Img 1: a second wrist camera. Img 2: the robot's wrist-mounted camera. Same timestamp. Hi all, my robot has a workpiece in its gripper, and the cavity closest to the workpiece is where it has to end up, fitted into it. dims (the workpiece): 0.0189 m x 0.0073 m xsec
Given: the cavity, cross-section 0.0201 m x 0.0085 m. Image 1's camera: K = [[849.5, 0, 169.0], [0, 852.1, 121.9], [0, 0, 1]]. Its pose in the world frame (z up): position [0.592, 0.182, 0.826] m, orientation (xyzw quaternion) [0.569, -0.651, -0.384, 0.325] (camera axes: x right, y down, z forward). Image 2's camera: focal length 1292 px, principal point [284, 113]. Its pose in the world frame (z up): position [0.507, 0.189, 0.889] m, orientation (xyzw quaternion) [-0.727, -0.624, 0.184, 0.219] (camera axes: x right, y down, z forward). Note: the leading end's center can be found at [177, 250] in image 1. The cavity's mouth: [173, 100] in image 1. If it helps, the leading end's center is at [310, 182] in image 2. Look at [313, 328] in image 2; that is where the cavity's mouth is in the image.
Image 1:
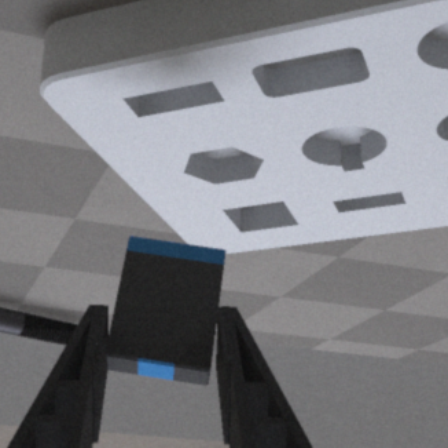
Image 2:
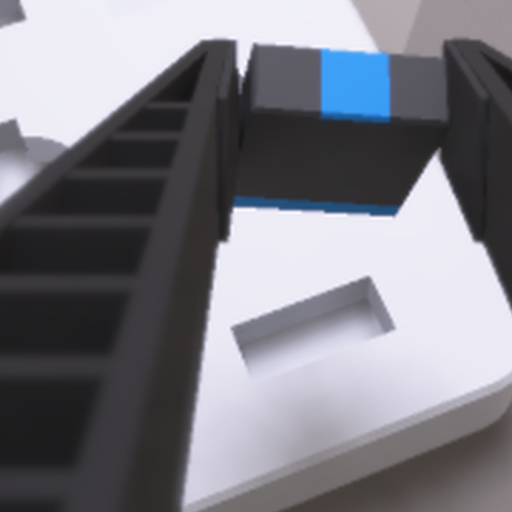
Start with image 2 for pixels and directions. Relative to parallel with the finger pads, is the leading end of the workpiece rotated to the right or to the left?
left
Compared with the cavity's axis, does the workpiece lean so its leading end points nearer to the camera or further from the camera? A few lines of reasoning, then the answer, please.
Leading end at [310, 182]
20 mm back along its center line: [343, 104]
If it were straight, that would be at [314, 79]
The difference has a component of 21.5 px nearer to the camera
At about 8.51 px/mm, that's 21.5 / 8.51 = 2.5 mm
Its tail end leans asin(2.5 / 20) = 7° that way, so its leading end points further from the camera
So: further
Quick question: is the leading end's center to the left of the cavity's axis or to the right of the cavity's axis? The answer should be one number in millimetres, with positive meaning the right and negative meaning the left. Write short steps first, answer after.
Leading end at [310, 182], cavity at [313, 328]
Gap along the axis ≈ 32.6 mm
Pushed straight in, it lands at [304, 307]
Its miss has a component of 9.5 px to the left
Scale that way ≈ 7.64 px/mm
Offset = 9.5 / 7.64 = 1.2 mm
So: -1.2
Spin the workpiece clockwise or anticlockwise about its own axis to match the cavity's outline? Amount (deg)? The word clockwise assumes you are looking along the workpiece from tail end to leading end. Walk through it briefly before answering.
Across its leading end, its midline runs from [228, 177] to [389, 187]
Matched to the cavity, that would run from [234, 206] to [383, 159]
So it's rolled about 22° clockwise
So: 22° anticlockwise
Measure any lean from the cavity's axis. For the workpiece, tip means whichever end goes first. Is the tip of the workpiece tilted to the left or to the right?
The tip is tilted to the left.
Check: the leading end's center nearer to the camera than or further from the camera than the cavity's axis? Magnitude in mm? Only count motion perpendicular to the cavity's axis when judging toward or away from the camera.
2.9 mm further
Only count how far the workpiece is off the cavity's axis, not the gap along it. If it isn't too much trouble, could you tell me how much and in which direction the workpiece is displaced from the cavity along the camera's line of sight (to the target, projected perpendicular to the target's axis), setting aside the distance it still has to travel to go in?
2.9 mm away from the camera
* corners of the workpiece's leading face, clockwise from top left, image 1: [131, 235], [223, 249], [221, 265], [132, 251]
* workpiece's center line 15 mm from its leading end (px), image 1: [165, 321]
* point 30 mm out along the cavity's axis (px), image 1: [172, 232]
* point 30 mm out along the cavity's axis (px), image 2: [319, 217]
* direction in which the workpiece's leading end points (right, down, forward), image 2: [-0.14, 0.43, 0.89]
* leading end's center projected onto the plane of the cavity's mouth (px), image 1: [178, 107]
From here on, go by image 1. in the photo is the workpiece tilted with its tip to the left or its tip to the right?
right
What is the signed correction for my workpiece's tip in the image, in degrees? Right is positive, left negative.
-8°
